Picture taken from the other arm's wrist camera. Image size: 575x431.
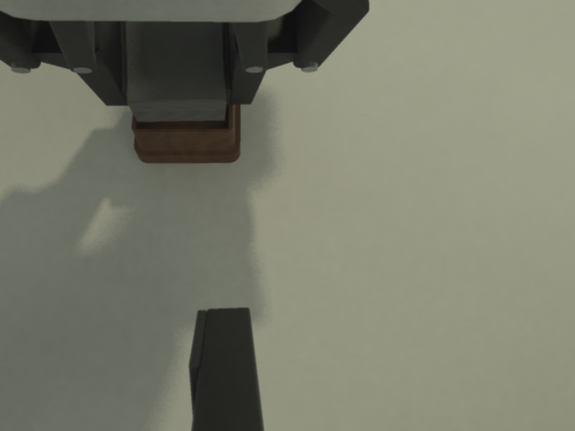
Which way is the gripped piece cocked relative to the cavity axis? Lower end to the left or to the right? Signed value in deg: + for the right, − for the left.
-0.8
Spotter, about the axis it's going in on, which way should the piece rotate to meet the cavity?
Clockwise
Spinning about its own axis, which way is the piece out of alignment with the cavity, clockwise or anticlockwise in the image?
It's out anticlockwise.
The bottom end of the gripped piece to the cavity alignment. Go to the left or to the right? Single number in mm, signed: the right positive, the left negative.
+1
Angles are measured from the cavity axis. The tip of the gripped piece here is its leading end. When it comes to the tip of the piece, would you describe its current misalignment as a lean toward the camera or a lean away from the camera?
Away
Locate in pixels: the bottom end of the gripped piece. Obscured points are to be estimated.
(180, 79)
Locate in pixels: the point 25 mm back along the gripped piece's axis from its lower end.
(175, 55)
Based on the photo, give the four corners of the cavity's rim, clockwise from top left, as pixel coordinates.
(141, 52), (229, 52), (228, 128), (135, 128)
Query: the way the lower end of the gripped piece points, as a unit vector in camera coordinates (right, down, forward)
[-0.13, 0.07, 0.99]
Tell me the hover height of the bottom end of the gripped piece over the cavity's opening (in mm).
8 mm
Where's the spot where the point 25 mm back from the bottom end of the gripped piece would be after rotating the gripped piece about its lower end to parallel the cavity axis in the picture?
(169, 33)
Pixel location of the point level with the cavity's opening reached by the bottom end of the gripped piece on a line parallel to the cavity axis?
(182, 91)
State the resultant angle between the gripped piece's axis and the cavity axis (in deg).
18.2 deg
